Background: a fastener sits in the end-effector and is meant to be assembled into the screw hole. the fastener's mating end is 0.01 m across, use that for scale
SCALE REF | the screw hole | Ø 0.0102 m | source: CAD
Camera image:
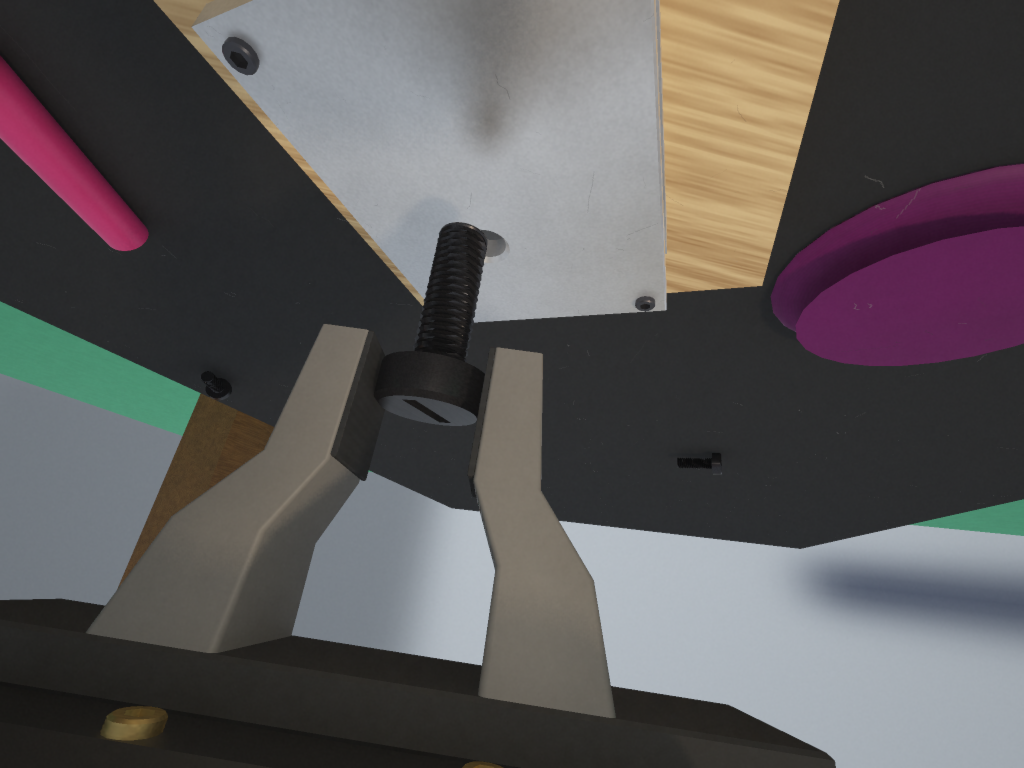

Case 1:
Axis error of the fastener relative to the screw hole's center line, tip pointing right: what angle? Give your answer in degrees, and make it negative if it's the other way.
-1
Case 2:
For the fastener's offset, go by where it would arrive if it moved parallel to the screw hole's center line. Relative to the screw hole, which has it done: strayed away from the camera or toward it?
toward
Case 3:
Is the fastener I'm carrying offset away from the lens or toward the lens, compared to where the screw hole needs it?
It's offset toward the lens.
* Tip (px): (463, 237)
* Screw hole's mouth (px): (485, 247)
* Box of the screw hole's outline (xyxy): [465, 233, 505, 260]
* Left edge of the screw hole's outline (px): (465, 242)
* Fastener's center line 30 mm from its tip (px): (435, 378)
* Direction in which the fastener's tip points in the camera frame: [0.14, -0.94, 0.32]
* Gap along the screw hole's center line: 15.3 mm
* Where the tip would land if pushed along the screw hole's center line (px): (476, 180)
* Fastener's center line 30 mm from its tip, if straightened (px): (433, 374)
